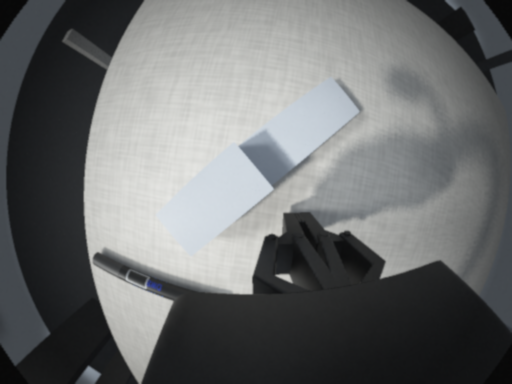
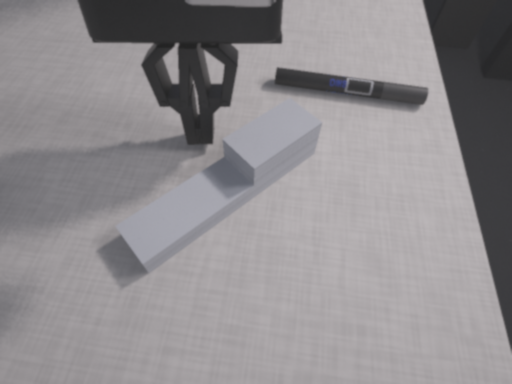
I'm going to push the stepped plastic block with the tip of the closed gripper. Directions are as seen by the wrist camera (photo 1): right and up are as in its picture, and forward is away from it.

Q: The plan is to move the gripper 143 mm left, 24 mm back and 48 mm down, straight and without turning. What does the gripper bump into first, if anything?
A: The stepped plastic block

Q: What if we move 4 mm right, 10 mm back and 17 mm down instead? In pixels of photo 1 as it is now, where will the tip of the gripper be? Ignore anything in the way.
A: (302, 250)
